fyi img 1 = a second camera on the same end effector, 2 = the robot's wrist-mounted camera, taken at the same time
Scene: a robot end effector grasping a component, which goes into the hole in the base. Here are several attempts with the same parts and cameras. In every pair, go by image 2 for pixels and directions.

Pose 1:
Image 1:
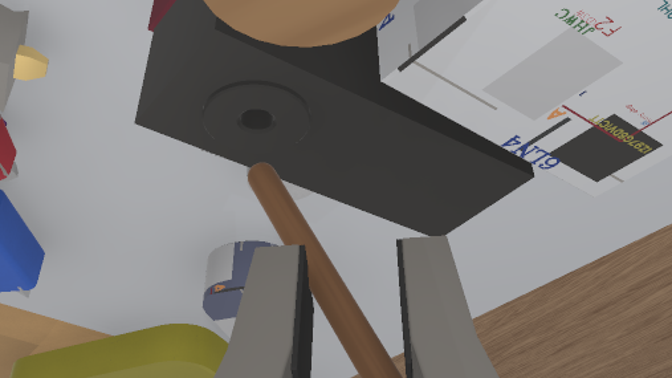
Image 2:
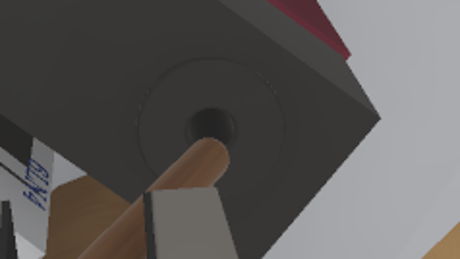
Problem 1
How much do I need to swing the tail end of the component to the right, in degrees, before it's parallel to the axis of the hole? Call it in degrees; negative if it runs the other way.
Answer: +28

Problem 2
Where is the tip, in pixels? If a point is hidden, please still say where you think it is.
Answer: [216, 150]

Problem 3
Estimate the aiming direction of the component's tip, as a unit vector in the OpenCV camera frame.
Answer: [0.49, -0.22, 0.85]

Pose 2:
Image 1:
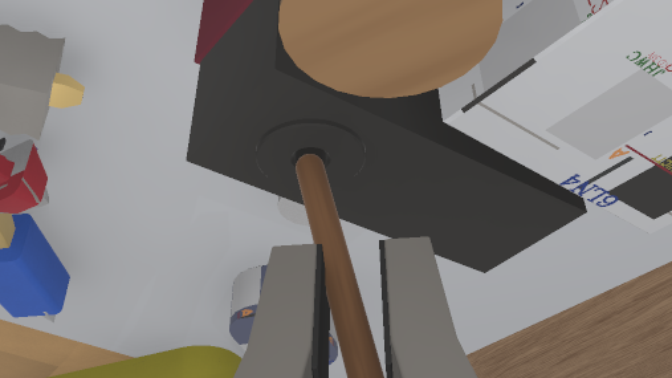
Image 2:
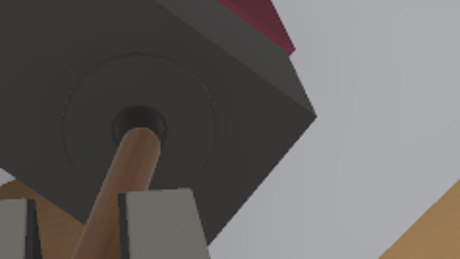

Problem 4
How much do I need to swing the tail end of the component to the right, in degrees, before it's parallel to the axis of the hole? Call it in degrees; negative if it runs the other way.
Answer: +13

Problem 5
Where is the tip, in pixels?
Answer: [144, 138]

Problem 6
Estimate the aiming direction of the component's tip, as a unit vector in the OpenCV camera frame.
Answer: [0.23, -0.27, 0.93]

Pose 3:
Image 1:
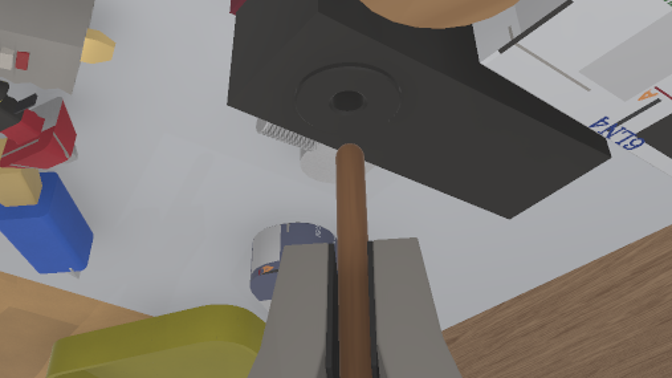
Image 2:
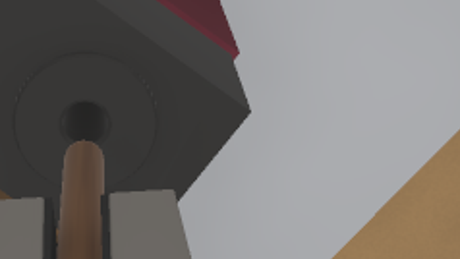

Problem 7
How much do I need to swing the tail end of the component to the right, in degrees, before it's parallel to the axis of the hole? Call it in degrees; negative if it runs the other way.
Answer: 0

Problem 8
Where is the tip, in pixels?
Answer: [84, 152]

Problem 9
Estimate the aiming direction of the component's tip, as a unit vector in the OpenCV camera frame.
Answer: [0.02, -0.19, 0.98]

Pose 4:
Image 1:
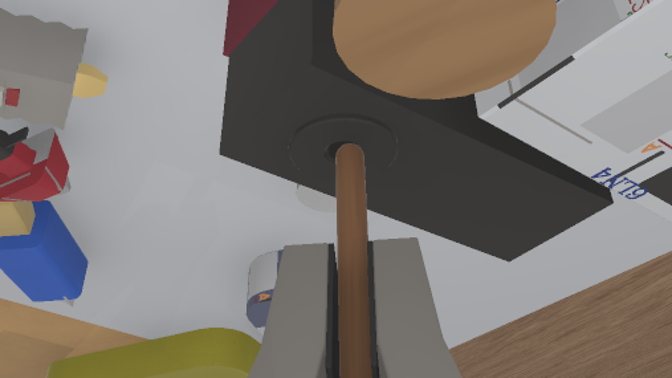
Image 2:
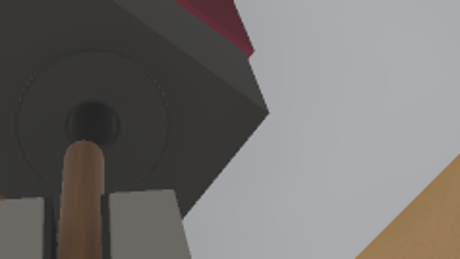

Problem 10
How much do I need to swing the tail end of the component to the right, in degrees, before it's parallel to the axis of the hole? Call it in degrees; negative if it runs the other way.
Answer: 0

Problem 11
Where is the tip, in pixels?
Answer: [84, 152]

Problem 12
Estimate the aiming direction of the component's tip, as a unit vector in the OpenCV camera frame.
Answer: [0.02, -0.19, 0.98]

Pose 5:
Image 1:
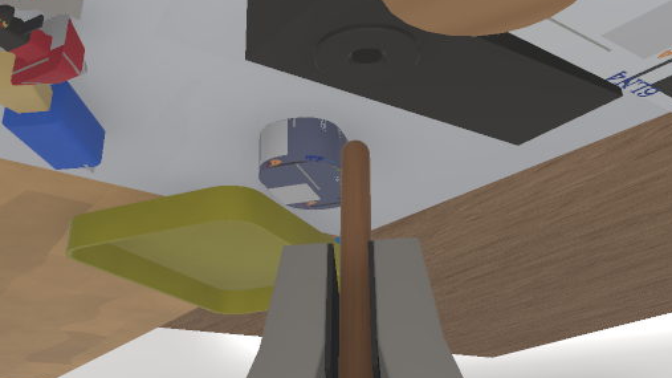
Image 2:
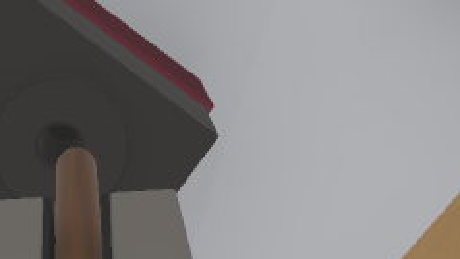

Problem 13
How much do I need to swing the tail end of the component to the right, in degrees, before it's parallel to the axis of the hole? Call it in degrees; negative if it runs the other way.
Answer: -3

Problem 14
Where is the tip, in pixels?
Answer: [76, 160]

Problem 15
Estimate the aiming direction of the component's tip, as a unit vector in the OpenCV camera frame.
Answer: [-0.01, -0.15, 0.99]

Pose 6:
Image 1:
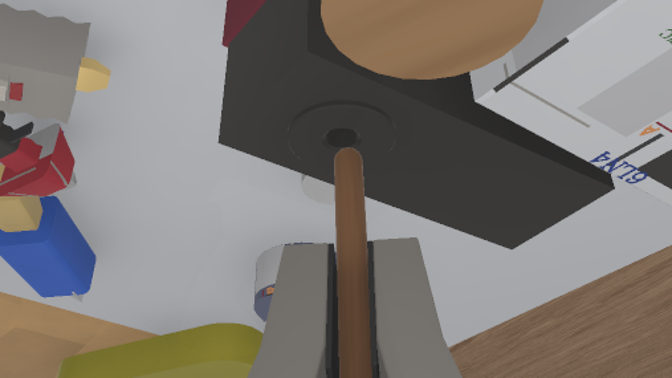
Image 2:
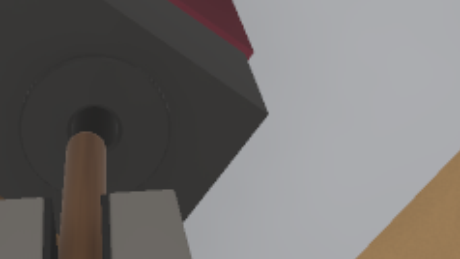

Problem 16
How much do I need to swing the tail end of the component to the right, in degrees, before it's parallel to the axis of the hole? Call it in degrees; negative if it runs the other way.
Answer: 0

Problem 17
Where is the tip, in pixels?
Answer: [86, 143]

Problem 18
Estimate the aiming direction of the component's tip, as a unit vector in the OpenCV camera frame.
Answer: [0.03, -0.24, 0.97]
